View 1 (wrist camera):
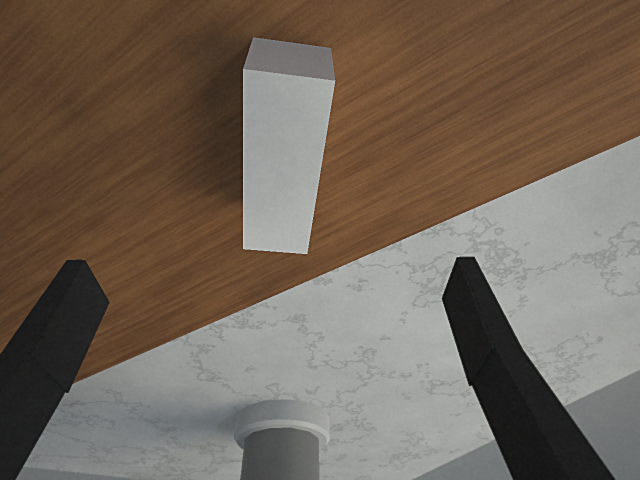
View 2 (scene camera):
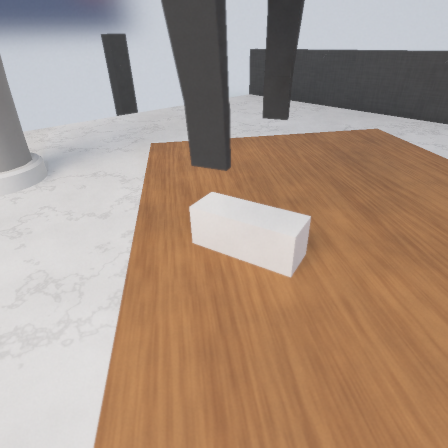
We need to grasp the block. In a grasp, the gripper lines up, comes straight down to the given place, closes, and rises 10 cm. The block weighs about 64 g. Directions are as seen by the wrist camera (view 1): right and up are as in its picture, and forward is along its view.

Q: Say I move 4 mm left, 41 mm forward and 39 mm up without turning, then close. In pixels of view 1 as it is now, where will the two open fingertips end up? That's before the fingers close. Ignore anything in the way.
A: (148, 169) and (405, 168)

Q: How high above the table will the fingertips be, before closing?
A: 26 mm

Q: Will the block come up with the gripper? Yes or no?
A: Yes
